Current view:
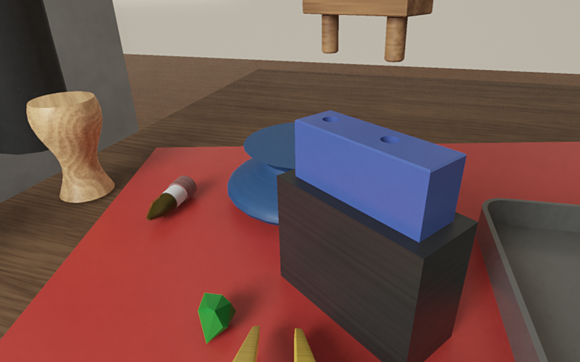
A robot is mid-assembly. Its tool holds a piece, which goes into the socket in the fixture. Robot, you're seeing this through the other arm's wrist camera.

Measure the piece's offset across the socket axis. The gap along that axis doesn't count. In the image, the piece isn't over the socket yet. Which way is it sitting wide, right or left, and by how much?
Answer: Left, 1.1 mm
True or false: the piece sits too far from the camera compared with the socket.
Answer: True
